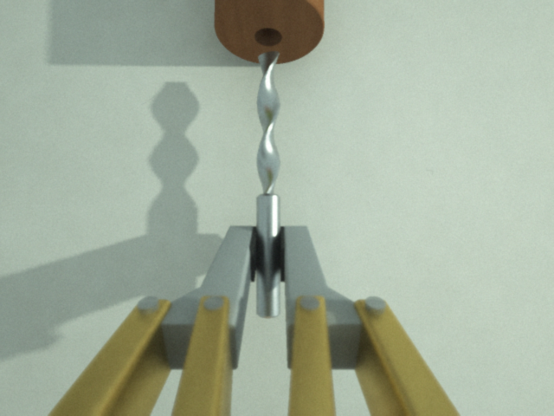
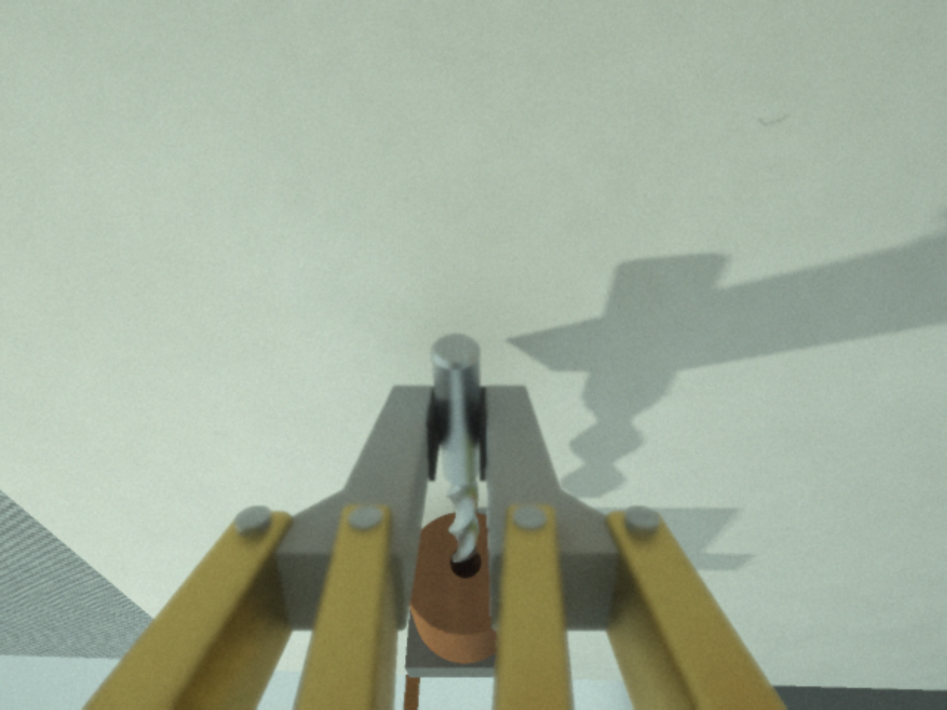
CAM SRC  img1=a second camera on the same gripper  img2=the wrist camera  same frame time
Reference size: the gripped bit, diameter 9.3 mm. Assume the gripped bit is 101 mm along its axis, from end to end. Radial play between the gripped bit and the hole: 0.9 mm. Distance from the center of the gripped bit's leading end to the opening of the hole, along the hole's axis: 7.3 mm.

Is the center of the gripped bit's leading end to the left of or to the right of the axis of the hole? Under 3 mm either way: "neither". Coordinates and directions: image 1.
neither
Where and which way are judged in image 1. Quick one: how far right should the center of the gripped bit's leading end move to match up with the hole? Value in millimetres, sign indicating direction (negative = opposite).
-0.2
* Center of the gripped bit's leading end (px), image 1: [268, 55]
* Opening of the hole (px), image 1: [268, 37]
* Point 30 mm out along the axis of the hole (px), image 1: [268, 111]
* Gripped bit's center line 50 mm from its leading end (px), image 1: [268, 180]
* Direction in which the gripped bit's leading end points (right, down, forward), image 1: [0.00, -1.00, 0.06]
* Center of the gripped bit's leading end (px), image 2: [464, 554]
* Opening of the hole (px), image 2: [465, 562]
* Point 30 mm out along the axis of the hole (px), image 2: [464, 525]
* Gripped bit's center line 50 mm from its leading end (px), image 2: [461, 481]
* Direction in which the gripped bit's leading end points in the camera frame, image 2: [0.00, 0.66, 0.75]
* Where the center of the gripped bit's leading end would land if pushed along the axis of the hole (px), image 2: [465, 561]
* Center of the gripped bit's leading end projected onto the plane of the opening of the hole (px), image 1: [268, 37]
